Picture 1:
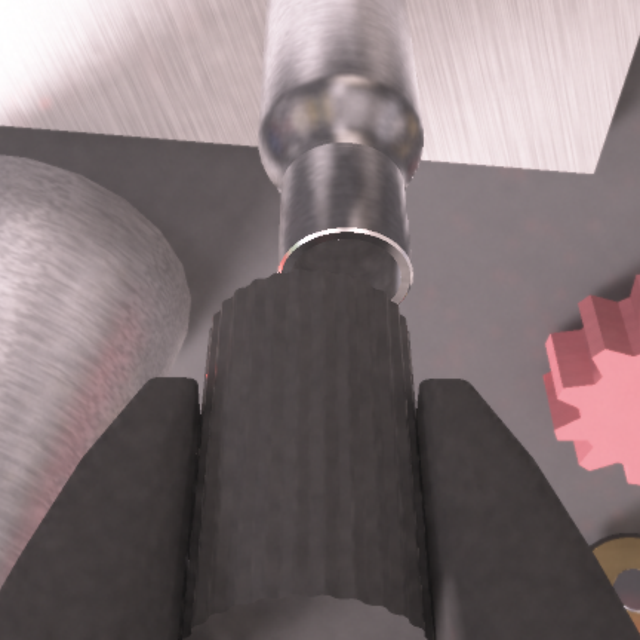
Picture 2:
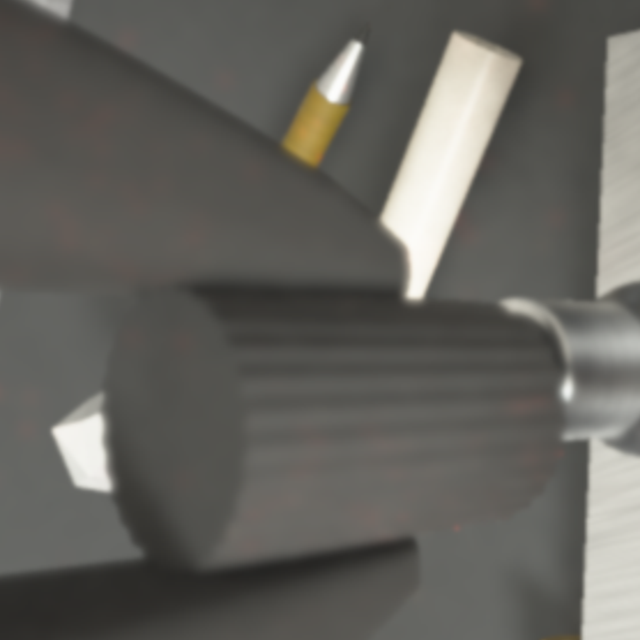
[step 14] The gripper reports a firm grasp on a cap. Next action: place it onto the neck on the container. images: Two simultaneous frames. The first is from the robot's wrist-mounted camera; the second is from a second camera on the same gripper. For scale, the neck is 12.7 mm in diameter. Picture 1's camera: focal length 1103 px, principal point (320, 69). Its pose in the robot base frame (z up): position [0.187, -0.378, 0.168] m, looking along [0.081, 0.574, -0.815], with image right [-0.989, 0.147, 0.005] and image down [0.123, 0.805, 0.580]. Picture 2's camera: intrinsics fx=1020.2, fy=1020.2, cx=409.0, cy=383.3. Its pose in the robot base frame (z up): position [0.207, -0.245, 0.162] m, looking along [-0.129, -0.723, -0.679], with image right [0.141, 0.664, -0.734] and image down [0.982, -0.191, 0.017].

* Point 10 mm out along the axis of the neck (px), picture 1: (348, 365)
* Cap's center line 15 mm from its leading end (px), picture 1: (308, 489)
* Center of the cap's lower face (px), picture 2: (479, 411)
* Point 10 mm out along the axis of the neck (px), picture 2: (428, 371)
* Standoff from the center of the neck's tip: 5.9 mm
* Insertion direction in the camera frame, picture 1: [-0.01, -0.58, 0.81]
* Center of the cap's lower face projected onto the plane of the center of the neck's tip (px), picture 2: (527, 409)
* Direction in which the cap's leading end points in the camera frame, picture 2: [0.73, -0.02, 0.68]
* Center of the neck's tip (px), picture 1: (345, 279)
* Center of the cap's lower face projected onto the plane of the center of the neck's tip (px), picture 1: (309, 291)
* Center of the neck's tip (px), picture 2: (511, 370)

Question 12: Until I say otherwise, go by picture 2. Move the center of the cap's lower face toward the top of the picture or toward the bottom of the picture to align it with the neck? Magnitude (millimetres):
3.4 mm up
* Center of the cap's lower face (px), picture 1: (309, 340)

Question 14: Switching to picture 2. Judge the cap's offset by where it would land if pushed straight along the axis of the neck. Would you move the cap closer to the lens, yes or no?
No

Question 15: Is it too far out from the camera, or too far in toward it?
Too far in toward the camera, 1.6 mm.

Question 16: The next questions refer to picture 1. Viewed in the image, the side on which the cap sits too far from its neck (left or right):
Left
